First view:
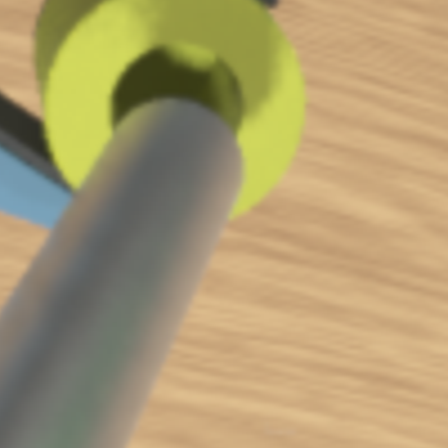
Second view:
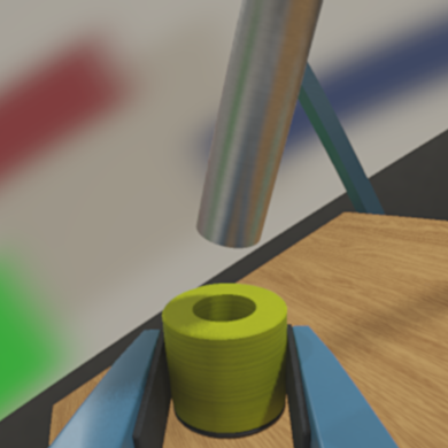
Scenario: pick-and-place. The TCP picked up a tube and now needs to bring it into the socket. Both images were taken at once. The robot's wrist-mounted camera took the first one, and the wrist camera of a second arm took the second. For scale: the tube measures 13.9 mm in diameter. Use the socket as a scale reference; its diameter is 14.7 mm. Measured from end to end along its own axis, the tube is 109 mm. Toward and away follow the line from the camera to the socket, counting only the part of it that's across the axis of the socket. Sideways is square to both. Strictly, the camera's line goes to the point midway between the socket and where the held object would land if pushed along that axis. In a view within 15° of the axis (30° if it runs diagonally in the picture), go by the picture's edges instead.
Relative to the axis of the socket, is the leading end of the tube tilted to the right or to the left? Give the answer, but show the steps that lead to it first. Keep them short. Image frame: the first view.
Leading end at (175, 165)
50 mm back along its center line: (53, 394)
If it were straight, that would be at (248, 362)
The difference has a component of 194.5 px to the left
At about 12.97 px/mm, that's 194.5 / 12.97 = 15.0 mm
Its tail end leans asin(15.0 / 50) = 17° that way, so its leading end points to the right
Final answer: Right
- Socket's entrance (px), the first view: (176, 109)
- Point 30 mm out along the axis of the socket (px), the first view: (212, 197)
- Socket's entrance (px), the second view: (224, 307)
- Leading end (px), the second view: (228, 230)
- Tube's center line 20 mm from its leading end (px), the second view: (248, 142)
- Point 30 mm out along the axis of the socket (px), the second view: (218, 176)
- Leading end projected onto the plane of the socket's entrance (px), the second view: (231, 310)
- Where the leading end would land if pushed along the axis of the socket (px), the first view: (155, 113)
